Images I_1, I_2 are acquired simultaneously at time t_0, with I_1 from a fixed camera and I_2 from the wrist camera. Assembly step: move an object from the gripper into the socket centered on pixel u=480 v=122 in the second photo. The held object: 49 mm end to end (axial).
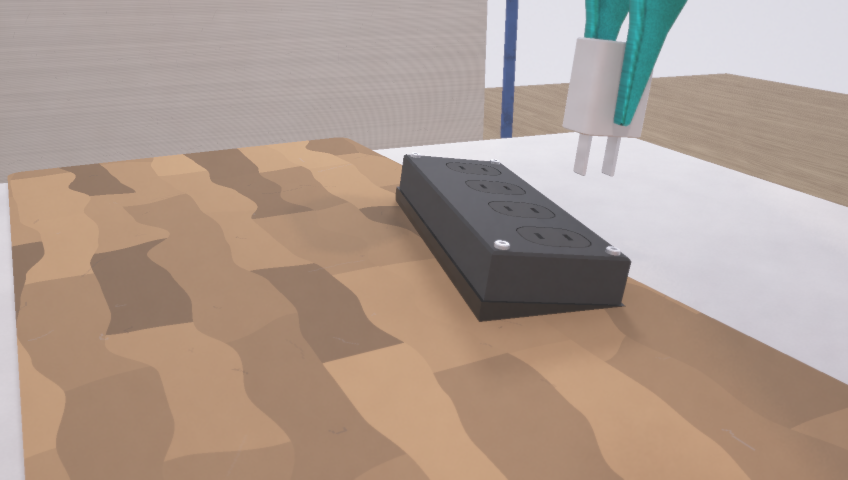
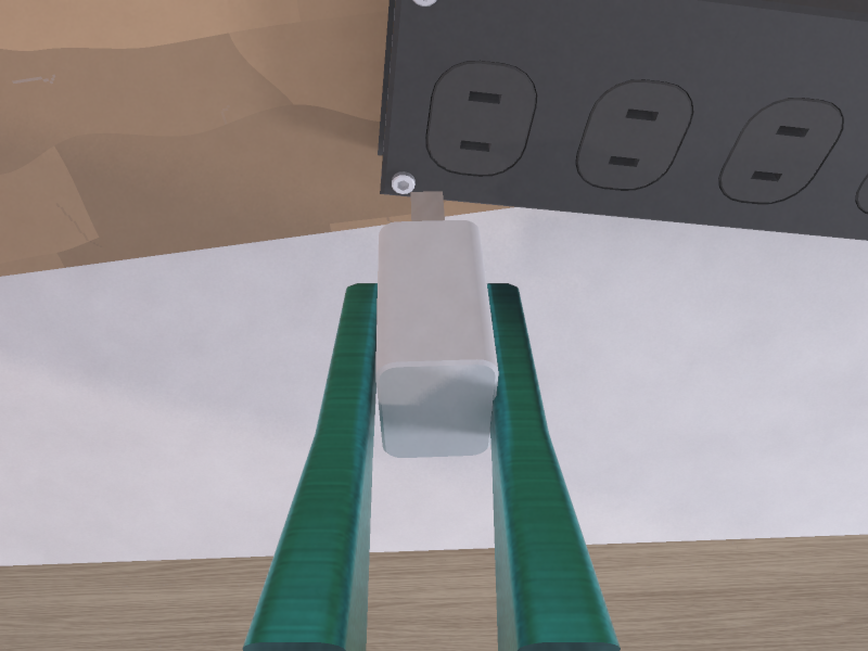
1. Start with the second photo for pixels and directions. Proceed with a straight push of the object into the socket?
No. Tilt the object's rear end 2 degrees left, pivoting on its tip. Twist it 7 degrees clockwise, as seen from its rear end. Shift the object 12.4 mm right and 3.0 mm closer to the camera. Then push it straight in.
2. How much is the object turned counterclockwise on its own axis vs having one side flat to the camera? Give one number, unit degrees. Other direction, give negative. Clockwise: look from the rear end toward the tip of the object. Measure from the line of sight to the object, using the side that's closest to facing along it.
-2
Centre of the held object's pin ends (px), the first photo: [593, 174]
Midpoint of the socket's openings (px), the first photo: [553, 236]
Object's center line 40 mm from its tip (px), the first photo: [612, 66]
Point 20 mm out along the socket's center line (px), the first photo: [563, 189]
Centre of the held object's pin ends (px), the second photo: [426, 218]
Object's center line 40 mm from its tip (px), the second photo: [434, 370]
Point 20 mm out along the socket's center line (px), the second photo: [484, 175]
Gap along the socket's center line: 29.6 mm
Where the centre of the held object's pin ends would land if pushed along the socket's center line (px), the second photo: [427, 136]
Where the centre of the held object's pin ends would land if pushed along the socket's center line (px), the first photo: [577, 247]
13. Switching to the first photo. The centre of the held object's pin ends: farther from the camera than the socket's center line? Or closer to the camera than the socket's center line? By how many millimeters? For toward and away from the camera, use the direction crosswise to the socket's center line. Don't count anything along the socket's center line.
Closer, 7.9 mm
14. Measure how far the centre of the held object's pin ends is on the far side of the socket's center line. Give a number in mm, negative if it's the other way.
-7.9
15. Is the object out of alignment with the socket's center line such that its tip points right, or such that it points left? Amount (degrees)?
Right, 2 degrees
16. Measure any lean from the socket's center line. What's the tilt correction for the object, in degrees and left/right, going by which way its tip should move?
2° left
